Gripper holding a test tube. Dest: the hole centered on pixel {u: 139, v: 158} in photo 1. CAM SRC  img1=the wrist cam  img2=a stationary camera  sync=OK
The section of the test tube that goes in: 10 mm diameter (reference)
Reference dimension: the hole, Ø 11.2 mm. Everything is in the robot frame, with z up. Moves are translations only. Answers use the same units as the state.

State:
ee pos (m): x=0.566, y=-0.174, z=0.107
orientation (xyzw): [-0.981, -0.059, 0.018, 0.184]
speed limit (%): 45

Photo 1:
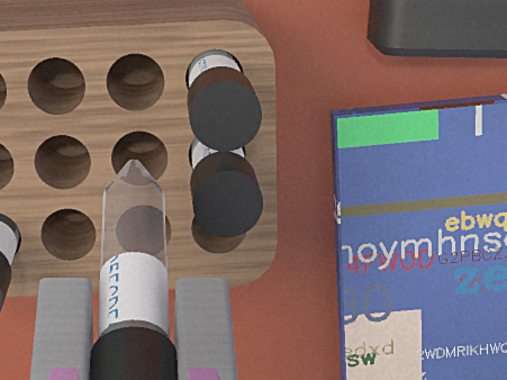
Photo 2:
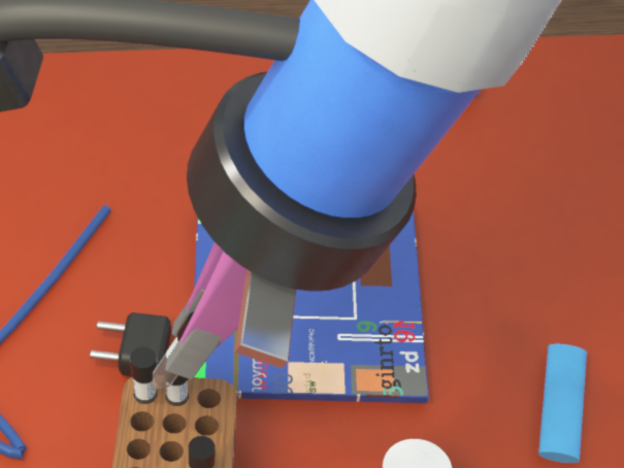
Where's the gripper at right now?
x=0.566, y=-0.174, z=0.107

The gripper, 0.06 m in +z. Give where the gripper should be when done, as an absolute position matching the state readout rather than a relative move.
x=0.566, y=-0.174, z=0.167
